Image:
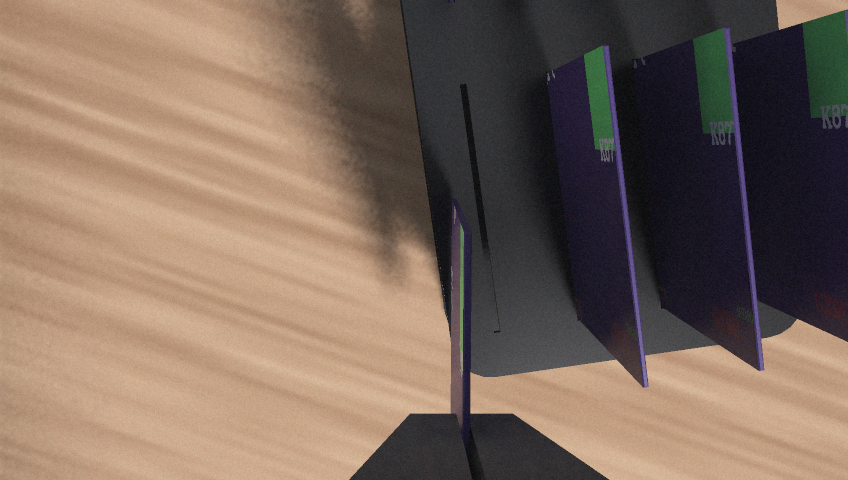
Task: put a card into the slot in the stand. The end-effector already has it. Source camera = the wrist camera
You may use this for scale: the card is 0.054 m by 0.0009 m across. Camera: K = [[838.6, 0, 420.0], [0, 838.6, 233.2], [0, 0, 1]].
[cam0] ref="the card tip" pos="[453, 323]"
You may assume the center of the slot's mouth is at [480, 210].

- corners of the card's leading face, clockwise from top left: [451, 204], [456, 204], [454, 439], [450, 439]
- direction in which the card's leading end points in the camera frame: [0.02, -0.09, 1.00]
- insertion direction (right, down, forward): [-0.01, -0.11, 0.99]

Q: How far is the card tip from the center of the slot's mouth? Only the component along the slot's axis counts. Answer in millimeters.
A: Can't tell exactly from nearly end-on: about 0 to 6 mm. A side view would help.
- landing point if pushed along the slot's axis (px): [452, 320]

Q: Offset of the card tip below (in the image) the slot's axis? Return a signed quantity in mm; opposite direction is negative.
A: 24

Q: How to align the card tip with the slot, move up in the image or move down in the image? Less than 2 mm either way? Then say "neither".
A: up

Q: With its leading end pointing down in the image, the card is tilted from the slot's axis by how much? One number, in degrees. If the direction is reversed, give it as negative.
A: 1

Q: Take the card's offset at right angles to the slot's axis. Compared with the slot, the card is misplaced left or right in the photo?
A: Left

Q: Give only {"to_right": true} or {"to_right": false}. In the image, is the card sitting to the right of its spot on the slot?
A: {"to_right": false}

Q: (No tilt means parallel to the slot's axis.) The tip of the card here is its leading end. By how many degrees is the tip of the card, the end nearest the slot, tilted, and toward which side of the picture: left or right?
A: 2° to the right

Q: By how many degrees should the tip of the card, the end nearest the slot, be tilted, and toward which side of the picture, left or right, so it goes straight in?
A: 2° to the left

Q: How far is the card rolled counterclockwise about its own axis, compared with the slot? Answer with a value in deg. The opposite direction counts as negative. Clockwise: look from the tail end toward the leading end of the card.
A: -8

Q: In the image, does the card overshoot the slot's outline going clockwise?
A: Yes.

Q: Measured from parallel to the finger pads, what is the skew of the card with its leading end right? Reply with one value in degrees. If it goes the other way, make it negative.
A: 2
